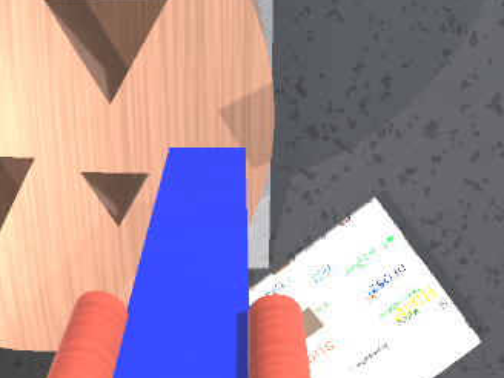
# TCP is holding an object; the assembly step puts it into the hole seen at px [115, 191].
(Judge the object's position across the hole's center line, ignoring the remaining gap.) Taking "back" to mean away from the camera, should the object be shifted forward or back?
back
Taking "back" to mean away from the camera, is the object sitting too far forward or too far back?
too far forward
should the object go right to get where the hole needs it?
no
